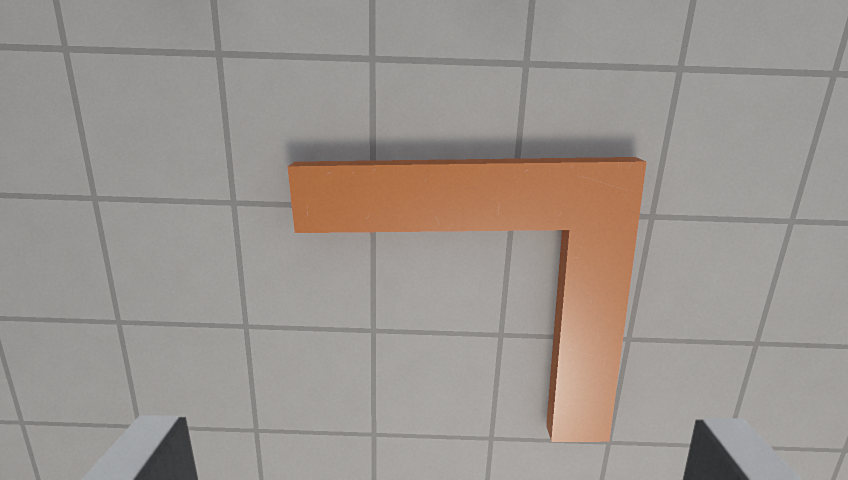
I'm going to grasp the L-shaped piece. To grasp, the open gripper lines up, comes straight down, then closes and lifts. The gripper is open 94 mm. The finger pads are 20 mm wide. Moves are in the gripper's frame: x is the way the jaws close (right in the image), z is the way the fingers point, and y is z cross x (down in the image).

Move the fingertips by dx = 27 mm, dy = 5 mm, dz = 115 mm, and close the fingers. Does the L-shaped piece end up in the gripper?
No

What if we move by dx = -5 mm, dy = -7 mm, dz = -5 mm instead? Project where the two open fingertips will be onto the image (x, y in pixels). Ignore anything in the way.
(149, 446) and (680, 449)

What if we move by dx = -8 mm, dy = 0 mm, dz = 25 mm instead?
(209, 381) and (602, 383)

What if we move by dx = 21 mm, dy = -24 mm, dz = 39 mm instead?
(334, 264) and (710, 265)

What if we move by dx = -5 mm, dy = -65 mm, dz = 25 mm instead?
(178, 100) and (655, 99)

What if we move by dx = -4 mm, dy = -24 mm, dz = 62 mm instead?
(264, 237) and (583, 237)

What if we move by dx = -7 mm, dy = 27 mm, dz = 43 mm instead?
(250, 423) and (571, 424)
